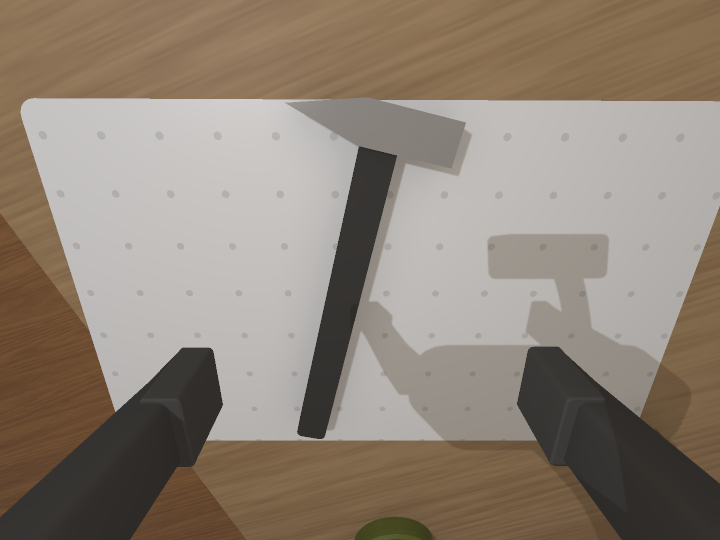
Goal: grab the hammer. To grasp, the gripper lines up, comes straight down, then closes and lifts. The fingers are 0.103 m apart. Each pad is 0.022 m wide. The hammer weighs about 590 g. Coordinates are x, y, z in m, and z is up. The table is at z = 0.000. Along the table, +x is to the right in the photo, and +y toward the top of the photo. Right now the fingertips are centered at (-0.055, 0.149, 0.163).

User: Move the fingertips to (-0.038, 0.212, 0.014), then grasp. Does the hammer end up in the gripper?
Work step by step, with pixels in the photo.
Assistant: Open fingertips: (310, 150) and (467, 150)
Their height above the table: 0.014 m
Way in: clear.
The fingers overlap it by 0.014 m from their tips.
Width at the pads: 0.079 m
Once gripped, the pads press on it about 15° from head-on.
Weight: about 590 g
Center of mass: (381, 157), 0.014 m horizontally from the middle of where it's gripped
The pads can hold that.
Answer: Yes.

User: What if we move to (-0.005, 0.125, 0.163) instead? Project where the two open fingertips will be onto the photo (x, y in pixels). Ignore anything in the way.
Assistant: (363, 431) and (645, 430)

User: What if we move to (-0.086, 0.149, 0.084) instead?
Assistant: (213, 282) and (402, 282)
